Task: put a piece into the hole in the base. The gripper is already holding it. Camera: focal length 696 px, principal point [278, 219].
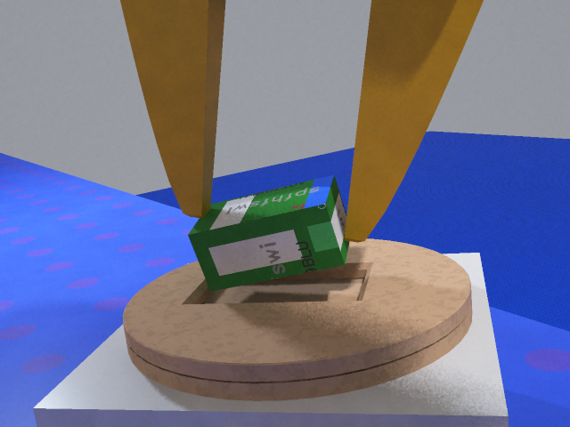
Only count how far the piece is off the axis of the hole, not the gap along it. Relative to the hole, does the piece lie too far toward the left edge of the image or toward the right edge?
It lies too far toward the right edge.

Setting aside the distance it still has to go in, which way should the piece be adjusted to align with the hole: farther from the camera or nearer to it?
Nearer

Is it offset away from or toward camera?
Away

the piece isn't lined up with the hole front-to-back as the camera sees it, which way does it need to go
forward, toward the camera

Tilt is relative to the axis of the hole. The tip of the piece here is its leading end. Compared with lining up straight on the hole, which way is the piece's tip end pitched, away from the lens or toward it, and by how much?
Away from the lens, 7.0°

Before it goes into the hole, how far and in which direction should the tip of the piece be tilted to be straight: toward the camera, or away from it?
7.0° toward the camera

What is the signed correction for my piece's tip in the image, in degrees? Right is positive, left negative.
-11.9°
